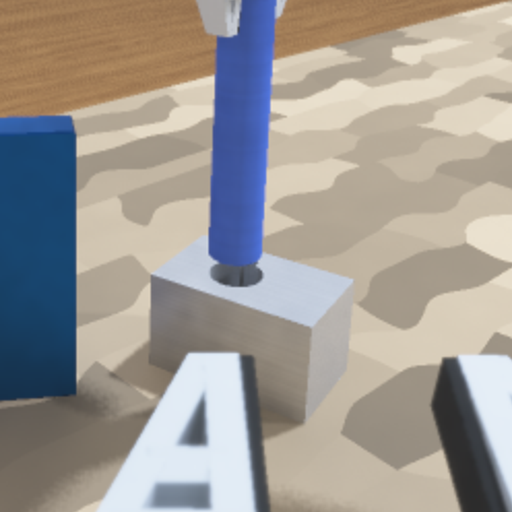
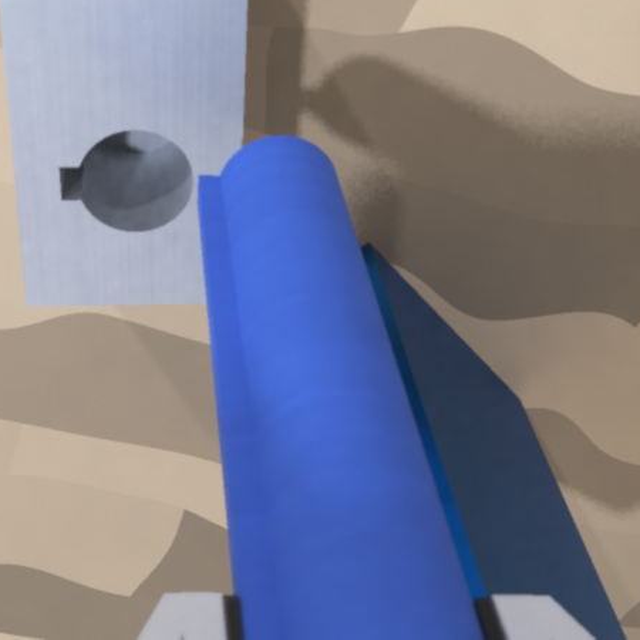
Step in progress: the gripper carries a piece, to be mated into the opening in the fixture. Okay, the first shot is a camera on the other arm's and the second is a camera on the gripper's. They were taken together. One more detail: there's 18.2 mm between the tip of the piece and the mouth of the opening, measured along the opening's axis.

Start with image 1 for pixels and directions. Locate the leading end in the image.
[234, 253]

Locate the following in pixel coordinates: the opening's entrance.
[236, 273]

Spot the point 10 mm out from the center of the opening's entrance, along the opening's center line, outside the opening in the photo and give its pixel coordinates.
[237, 246]

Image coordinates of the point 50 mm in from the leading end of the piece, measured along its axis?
[242, 97]

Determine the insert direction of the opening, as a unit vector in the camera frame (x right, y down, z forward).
[-0.02, 0.96, 0.28]

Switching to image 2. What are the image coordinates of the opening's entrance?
[135, 182]

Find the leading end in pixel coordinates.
[276, 188]

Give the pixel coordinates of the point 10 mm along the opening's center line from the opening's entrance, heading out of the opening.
[135, 215]

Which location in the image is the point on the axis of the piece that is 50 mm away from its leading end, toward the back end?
[331, 437]

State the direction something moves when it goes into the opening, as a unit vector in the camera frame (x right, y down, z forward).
[0.01, -0.54, 0.84]

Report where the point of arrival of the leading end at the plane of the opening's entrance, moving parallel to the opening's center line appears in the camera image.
[264, 128]

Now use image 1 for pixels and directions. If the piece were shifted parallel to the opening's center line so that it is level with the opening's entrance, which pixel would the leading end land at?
[232, 306]

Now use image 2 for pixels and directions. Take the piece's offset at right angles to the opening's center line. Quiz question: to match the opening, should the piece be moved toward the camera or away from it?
Away from it

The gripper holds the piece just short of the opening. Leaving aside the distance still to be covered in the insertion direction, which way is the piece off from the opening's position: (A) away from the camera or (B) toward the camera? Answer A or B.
B

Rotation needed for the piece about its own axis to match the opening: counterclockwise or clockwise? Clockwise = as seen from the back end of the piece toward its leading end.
counterclockwise

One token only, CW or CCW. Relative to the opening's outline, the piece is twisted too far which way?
CW

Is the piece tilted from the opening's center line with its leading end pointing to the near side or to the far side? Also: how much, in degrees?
0.0 degrees

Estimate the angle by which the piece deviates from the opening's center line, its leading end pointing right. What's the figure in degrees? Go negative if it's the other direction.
0.0

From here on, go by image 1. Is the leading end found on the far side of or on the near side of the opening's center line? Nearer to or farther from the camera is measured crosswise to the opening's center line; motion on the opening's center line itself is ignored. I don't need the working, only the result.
near side

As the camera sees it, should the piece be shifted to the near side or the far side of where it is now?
the far side
